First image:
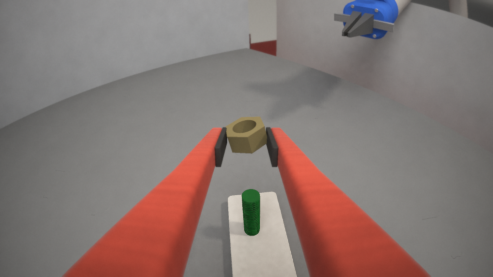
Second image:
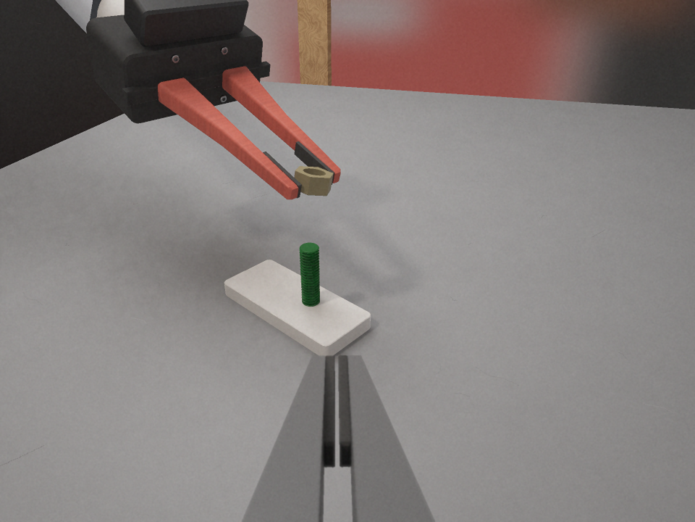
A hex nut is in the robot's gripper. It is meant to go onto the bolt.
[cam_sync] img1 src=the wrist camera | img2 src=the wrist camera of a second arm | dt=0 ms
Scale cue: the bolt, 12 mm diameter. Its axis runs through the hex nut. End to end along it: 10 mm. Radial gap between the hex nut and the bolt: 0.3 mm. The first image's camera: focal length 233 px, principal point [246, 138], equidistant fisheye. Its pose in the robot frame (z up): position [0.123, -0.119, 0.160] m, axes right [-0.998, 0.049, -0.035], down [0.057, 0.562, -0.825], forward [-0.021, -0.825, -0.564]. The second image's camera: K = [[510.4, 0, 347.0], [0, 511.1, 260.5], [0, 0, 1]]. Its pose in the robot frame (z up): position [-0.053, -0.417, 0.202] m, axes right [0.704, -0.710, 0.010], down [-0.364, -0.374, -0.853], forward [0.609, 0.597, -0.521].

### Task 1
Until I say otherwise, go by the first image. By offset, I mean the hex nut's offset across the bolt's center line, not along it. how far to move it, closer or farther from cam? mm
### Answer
closer, 4 mm
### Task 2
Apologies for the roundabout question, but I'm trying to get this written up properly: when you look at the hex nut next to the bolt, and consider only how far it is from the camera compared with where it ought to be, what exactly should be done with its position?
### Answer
Move it closer to the camera
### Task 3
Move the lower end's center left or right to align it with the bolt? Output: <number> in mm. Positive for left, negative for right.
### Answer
0
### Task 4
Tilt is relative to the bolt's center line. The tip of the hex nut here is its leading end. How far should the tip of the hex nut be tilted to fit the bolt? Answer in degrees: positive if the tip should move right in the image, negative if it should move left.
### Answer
-11°
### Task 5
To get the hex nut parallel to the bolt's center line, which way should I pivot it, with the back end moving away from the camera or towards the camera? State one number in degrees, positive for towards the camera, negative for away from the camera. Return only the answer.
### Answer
2
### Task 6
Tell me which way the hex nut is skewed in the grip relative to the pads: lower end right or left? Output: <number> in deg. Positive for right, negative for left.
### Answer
13
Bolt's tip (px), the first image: [250, 195]
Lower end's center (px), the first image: [248, 142]
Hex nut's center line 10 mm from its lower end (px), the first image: [244, 126]
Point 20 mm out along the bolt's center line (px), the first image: [250, 171]
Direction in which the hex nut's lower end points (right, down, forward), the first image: [0.23, 0.82, 0.53]
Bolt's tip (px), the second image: [309, 247]
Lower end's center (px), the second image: [311, 189]
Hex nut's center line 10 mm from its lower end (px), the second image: [314, 172]
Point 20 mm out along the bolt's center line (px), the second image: [308, 216]
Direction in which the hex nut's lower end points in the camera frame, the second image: [-0.17, 0.89, 0.41]
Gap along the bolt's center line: 38 mm
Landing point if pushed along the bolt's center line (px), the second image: [313, 249]
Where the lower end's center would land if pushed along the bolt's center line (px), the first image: [250, 190]
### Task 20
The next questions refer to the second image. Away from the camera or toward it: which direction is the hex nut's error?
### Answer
Toward the camera.
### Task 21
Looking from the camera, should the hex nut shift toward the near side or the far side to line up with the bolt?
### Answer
Far side
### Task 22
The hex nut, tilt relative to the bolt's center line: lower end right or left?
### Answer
Left
